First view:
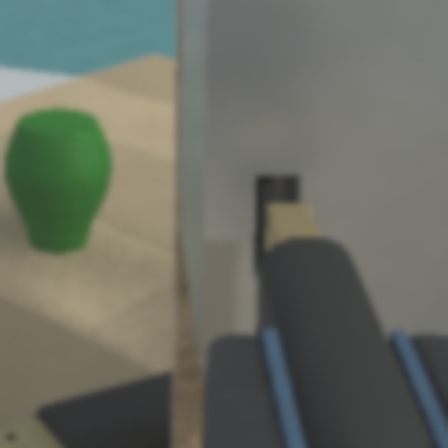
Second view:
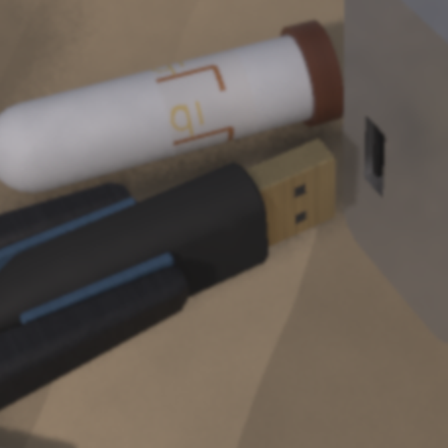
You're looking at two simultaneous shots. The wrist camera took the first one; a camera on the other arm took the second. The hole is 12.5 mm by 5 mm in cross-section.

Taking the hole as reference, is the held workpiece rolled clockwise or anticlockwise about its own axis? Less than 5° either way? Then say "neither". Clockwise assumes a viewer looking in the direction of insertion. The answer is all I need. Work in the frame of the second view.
neither
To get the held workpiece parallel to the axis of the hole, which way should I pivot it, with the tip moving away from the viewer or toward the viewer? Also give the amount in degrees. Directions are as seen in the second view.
0°
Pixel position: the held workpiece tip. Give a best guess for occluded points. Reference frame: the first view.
(287, 256)
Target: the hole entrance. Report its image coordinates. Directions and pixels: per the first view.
(276, 227)
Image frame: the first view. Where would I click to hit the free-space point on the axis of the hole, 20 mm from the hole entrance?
(304, 311)
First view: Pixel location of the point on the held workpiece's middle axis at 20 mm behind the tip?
(317, 351)
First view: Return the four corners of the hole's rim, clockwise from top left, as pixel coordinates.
(255, 174), (301, 173), (297, 279), (252, 279)
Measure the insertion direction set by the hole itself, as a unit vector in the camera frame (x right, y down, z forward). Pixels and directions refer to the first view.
[-0.02, -0.21, 0.98]
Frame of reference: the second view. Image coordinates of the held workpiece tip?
(327, 178)
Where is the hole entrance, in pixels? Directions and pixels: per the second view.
(374, 157)
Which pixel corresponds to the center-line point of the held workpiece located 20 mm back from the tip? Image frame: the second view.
(199, 235)
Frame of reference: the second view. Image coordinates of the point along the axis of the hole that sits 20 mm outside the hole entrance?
(250, 212)
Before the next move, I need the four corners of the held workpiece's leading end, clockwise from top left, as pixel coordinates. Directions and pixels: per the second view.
(318, 137), (336, 157), (336, 217), (319, 197)
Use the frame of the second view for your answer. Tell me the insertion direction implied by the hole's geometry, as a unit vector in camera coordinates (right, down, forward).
[0.86, -0.39, 0.34]
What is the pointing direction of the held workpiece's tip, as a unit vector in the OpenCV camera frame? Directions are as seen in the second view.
[0.86, -0.39, 0.34]
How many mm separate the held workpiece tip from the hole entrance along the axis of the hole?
7.8 mm
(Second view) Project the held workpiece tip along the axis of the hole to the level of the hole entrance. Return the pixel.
(374, 157)
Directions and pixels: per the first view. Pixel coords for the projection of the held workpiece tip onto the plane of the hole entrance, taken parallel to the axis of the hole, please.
(277, 226)
